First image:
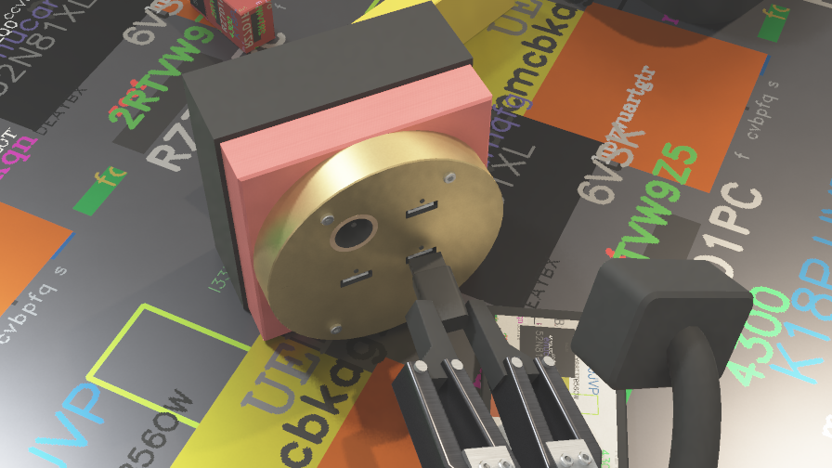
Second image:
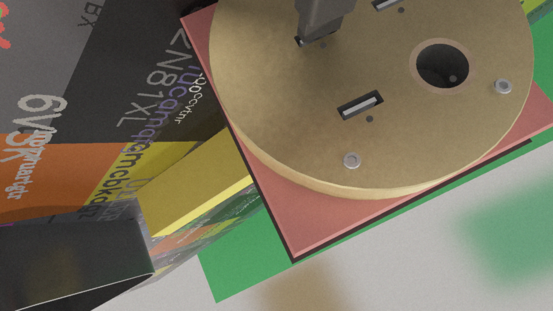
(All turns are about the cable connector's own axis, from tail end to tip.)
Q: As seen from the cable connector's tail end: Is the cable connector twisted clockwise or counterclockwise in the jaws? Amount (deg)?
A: counterclockwise, 28 degrees

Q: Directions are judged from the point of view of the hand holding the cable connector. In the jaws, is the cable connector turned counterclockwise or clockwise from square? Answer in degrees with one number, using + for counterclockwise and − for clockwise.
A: +28

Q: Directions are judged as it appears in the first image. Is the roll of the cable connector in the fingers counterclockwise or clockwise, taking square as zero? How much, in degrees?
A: counterclockwise, 28 degrees

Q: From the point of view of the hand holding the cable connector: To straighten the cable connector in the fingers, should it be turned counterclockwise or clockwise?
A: clockwise
